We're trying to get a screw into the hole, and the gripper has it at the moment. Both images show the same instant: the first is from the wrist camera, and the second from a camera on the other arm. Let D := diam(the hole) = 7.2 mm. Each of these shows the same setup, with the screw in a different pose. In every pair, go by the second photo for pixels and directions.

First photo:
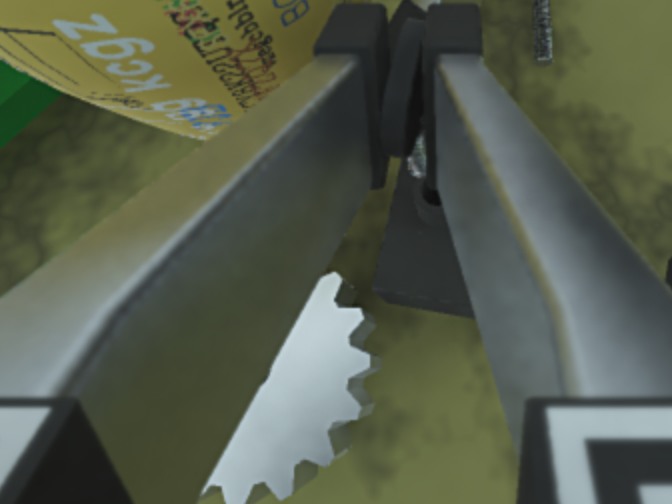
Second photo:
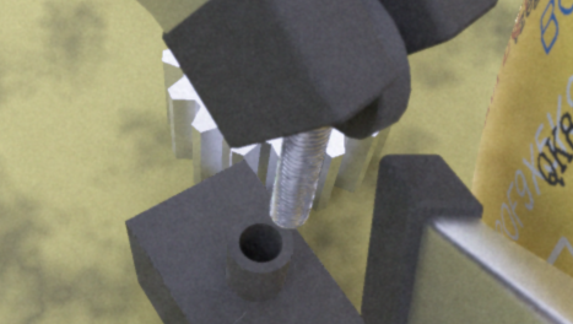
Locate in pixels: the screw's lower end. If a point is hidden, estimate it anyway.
(288, 212)
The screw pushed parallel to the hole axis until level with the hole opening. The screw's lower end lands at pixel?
(282, 242)
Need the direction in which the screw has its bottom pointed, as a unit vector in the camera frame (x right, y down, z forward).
[-0.01, 0.41, 0.91]

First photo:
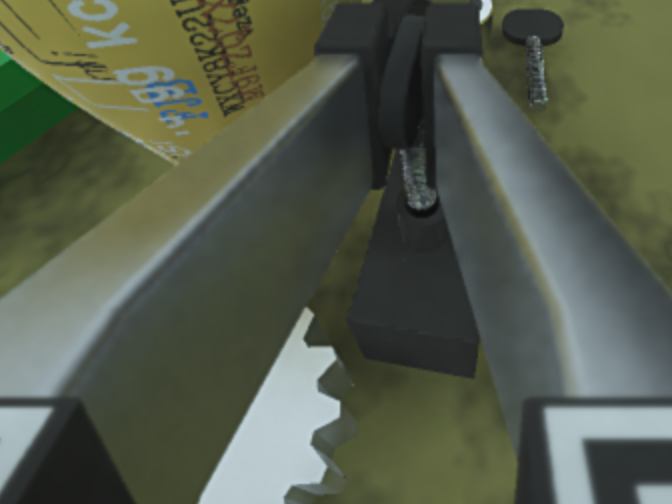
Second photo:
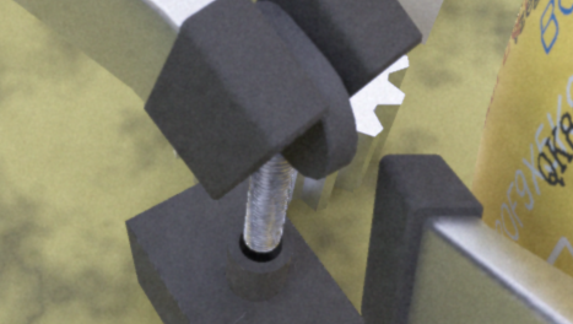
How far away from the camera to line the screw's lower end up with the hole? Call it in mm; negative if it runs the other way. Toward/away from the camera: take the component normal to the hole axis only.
0
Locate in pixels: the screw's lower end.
(261, 236)
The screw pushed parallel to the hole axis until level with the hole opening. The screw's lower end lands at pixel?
(260, 242)
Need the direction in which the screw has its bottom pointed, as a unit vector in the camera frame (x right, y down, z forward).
[-0.01, 0.41, 0.91]

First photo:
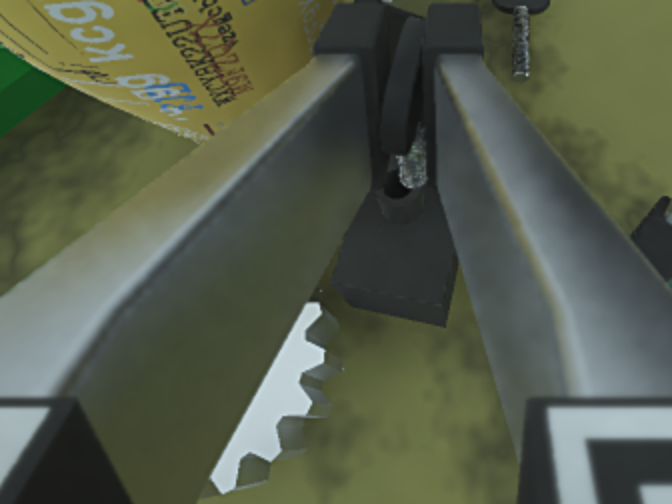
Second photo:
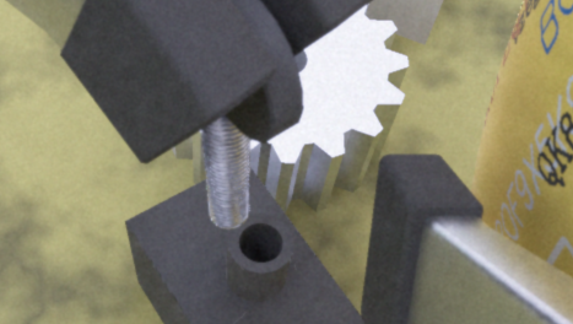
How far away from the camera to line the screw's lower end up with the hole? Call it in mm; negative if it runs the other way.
+2
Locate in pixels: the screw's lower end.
(229, 211)
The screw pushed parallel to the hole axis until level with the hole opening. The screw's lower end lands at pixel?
(226, 248)
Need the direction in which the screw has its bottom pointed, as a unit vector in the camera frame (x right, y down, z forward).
[0.04, 0.39, 0.92]

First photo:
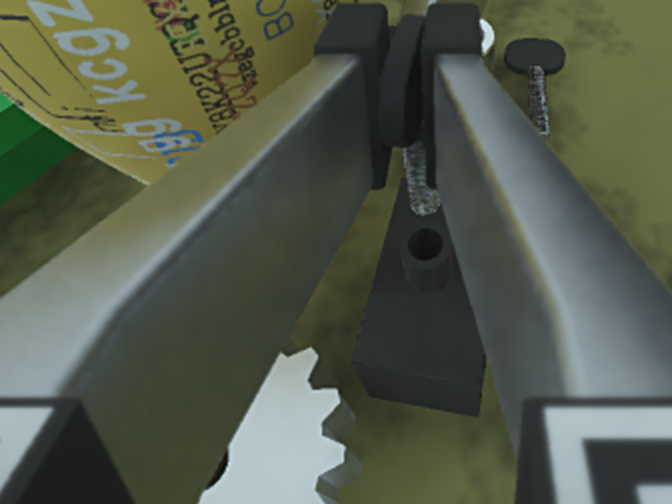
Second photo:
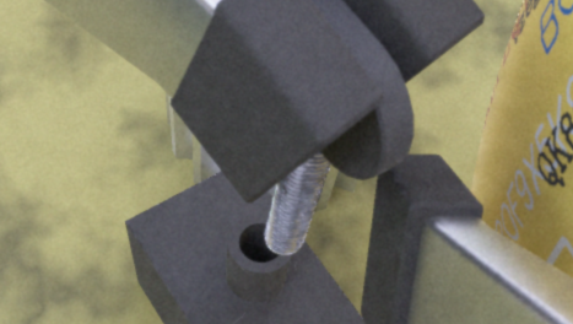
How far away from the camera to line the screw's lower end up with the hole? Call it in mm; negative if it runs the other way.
+3
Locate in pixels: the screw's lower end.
(283, 238)
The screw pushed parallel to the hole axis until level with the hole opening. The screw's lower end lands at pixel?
(278, 263)
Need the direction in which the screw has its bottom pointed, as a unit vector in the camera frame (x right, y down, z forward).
[-0.03, 0.40, 0.91]

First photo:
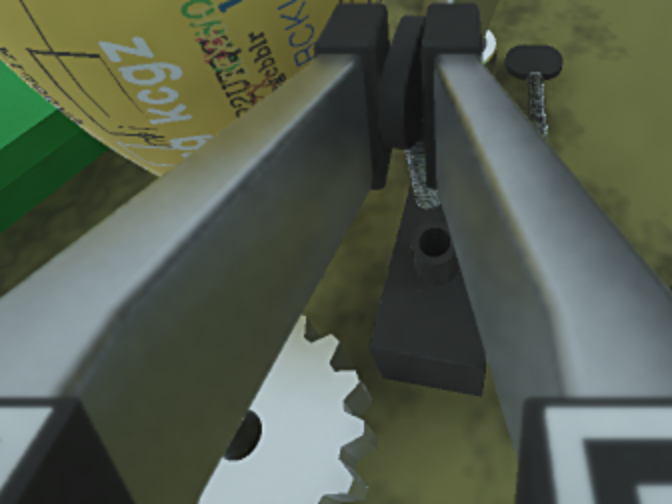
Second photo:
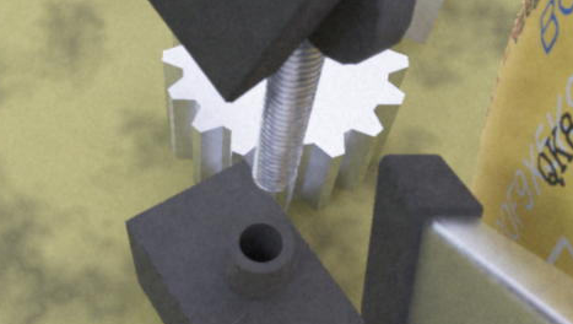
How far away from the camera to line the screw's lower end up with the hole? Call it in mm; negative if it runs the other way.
0
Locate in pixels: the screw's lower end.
(273, 174)
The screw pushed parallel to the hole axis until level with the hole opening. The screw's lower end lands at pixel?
(261, 243)
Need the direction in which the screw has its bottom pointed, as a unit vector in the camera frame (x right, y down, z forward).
[-0.03, 0.43, 0.90]

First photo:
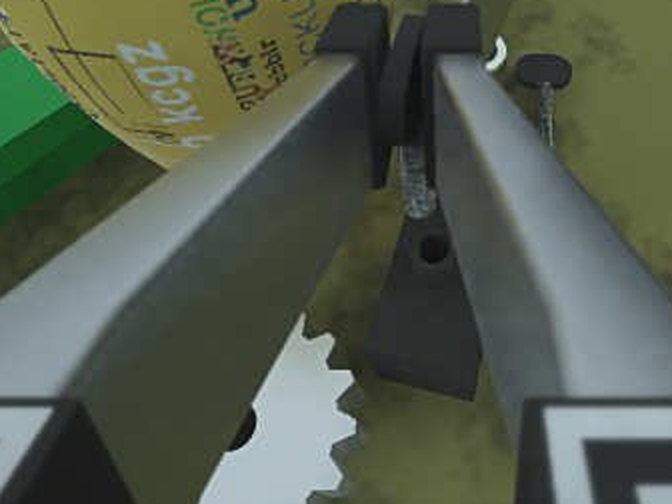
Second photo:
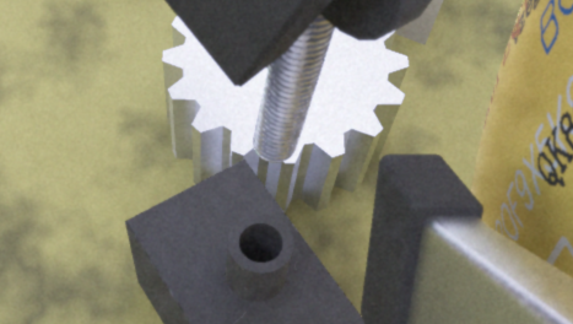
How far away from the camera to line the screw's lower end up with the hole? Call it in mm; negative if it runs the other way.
-2
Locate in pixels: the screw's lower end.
(274, 144)
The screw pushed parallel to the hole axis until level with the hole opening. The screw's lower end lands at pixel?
(260, 229)
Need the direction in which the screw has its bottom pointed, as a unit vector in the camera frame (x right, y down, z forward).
[-0.05, 0.36, 0.93]
